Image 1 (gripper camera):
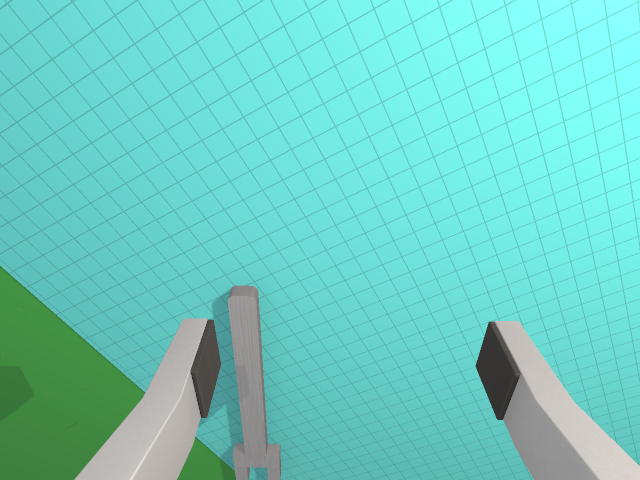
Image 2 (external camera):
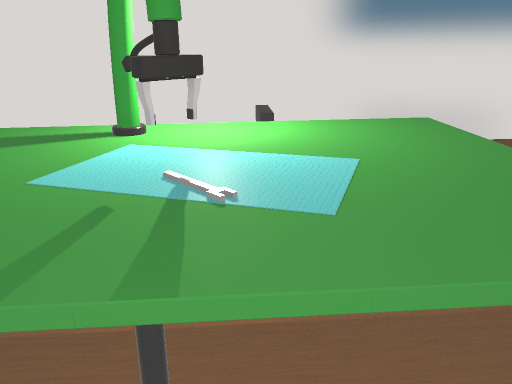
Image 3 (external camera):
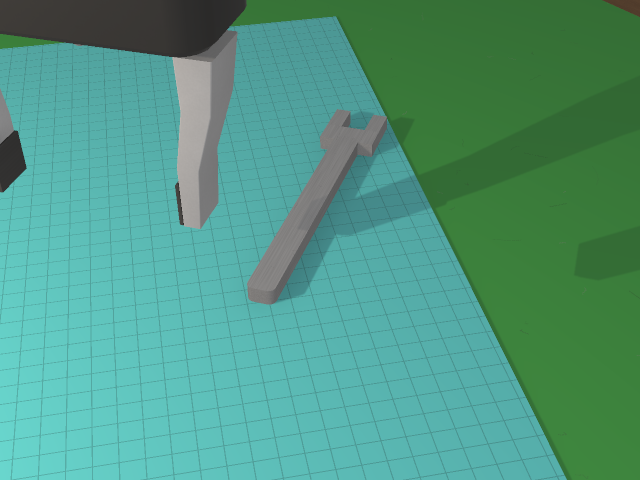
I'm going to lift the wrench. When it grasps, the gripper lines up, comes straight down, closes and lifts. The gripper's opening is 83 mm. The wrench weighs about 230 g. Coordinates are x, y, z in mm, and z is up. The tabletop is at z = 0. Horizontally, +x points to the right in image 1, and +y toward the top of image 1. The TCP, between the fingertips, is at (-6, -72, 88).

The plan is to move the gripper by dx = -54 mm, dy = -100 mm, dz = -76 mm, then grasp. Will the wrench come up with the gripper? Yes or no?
No

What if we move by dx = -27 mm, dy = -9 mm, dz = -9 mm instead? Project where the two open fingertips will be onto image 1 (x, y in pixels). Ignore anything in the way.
(147, 341) and (389, 343)

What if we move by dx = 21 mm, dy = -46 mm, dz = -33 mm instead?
(294, 361) and (481, 363)
